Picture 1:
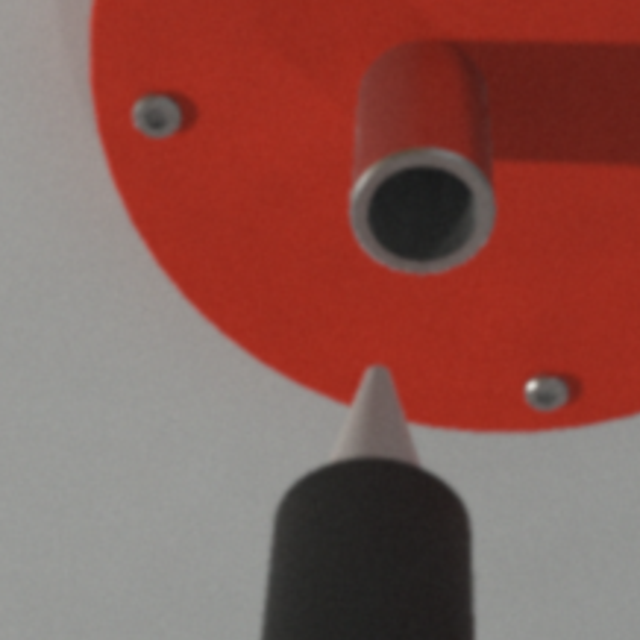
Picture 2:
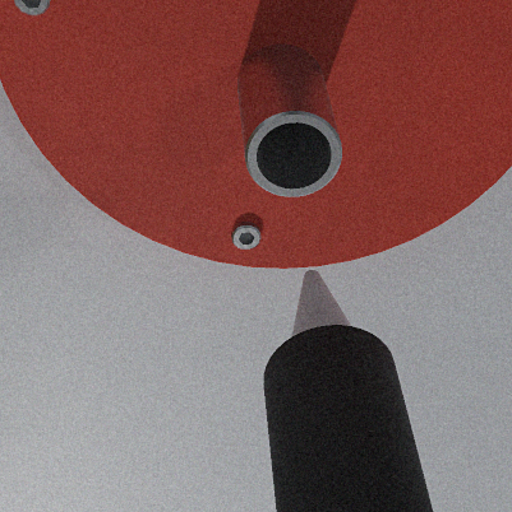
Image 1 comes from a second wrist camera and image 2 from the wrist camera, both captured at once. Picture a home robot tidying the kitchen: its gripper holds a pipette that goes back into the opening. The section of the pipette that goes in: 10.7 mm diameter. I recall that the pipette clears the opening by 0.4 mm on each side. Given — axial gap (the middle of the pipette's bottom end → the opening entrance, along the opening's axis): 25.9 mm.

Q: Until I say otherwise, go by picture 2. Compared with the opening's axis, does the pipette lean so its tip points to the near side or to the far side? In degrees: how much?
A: 0°
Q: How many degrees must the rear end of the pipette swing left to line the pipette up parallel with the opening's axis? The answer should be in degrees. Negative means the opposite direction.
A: 0
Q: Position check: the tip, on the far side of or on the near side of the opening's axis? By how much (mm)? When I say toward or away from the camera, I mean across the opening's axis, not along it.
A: Far side, 4.1 mm
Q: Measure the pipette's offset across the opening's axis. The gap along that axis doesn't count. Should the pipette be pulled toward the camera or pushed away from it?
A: pulled
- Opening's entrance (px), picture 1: [422, 214]
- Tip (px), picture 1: [378, 375]
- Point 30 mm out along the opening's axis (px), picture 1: [422, 393]
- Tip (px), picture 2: [311, 276]
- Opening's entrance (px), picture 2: [294, 156]
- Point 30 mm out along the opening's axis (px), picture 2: [315, 268]
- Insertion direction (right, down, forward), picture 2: [-0.15, -0.60, 0.79]
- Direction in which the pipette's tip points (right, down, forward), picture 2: [-0.15, -0.60, 0.79]
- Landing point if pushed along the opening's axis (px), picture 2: [294, 179]
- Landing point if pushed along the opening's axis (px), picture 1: [383, 224]
